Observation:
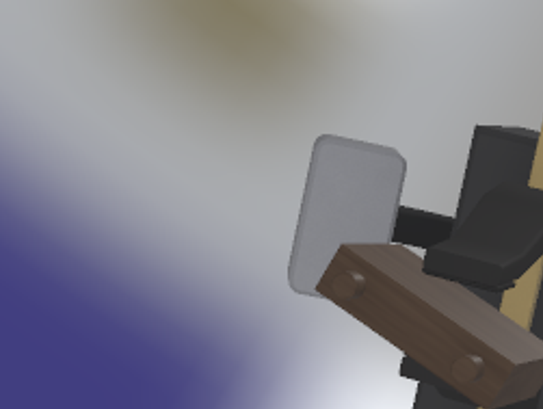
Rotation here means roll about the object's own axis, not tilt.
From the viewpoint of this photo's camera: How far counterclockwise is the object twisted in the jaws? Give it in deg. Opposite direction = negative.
-19

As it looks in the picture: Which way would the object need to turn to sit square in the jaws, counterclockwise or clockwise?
counterclockwise

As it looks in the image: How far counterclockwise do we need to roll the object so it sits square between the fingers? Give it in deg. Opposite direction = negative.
19

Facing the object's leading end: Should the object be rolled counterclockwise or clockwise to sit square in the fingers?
counterclockwise
